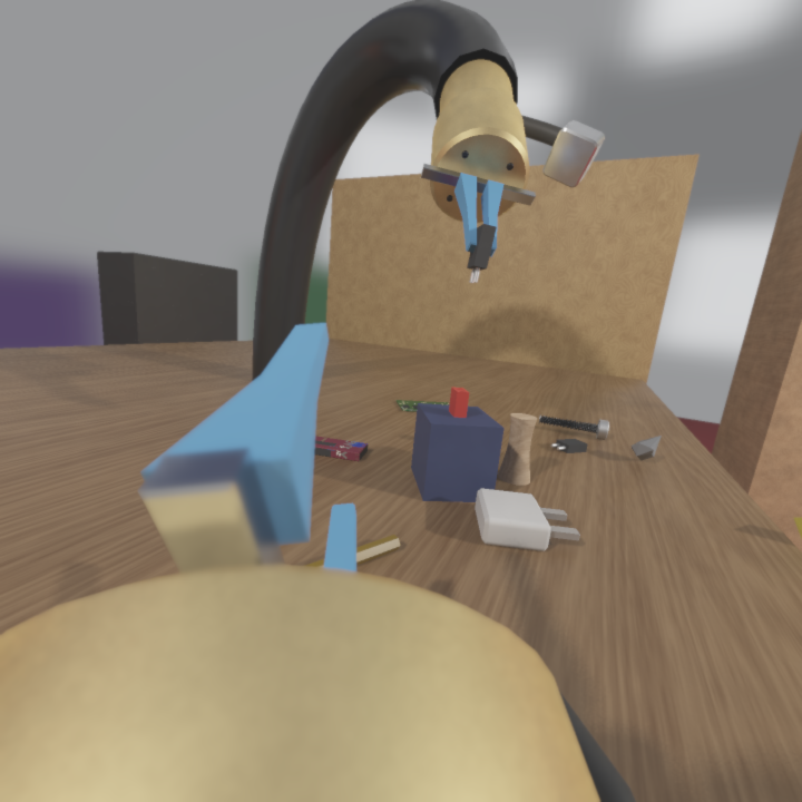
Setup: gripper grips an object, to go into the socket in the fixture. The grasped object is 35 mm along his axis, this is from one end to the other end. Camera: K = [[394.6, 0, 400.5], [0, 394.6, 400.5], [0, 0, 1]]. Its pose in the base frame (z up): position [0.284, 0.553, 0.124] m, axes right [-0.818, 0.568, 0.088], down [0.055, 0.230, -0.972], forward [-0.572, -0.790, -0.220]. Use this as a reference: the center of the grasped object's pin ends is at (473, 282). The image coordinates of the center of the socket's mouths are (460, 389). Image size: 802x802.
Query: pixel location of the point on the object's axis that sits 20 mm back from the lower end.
(480, 251)

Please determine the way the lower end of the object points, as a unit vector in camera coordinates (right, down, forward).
[-0.19, 0.96, 0.22]

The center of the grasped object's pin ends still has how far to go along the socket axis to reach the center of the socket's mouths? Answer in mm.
74.4 mm

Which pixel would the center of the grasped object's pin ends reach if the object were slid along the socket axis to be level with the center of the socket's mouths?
(460, 389)

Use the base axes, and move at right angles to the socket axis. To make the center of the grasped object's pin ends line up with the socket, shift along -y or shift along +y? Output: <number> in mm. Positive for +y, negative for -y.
-0.3

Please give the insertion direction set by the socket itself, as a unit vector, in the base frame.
[0.00, 0.00, -1.00]

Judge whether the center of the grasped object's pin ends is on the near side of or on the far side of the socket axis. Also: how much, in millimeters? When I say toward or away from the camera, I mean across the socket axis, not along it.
Can't tell exactly from this view: probably between 14.0 mm to the near side and 5.0 mm to the far side. A closer look or another angle would help.

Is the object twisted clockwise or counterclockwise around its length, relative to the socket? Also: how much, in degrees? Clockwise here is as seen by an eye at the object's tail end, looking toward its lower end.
Can't tell exactly from this view: probably between 11° clockwise and 21° counterclockwise. I'd look again from closer, or from another side.

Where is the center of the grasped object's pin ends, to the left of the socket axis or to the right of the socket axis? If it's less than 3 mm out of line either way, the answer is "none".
none

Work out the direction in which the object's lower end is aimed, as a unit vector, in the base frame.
[0.09, -0.06, -0.99]

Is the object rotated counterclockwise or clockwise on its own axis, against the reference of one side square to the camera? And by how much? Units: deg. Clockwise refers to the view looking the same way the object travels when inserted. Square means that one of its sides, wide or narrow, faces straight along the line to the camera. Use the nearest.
Hard to tell from this view: probably between 4° counterclockwise and 36° counterclockwise. A closer look or another angle would help.

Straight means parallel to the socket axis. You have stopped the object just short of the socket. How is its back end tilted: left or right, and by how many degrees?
Right, 6°

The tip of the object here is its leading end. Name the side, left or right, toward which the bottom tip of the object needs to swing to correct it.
right

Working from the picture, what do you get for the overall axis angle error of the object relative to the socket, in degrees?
6
